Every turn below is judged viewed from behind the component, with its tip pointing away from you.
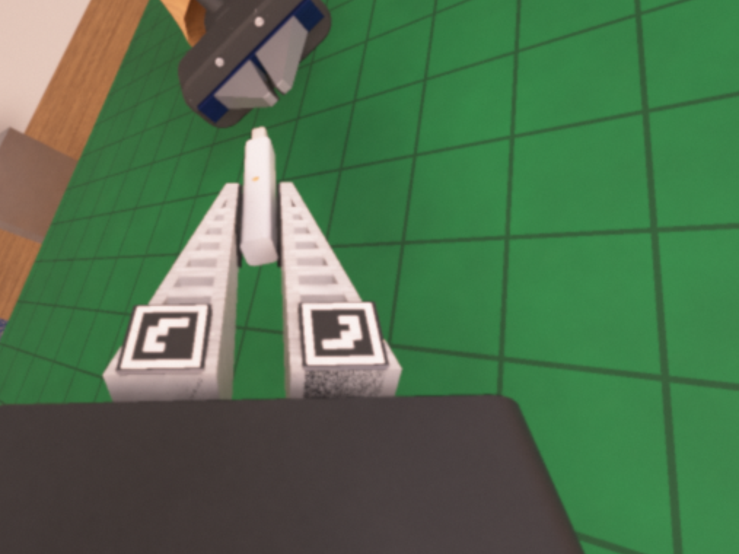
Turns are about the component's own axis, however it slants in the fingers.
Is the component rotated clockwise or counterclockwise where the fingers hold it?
counterclockwise
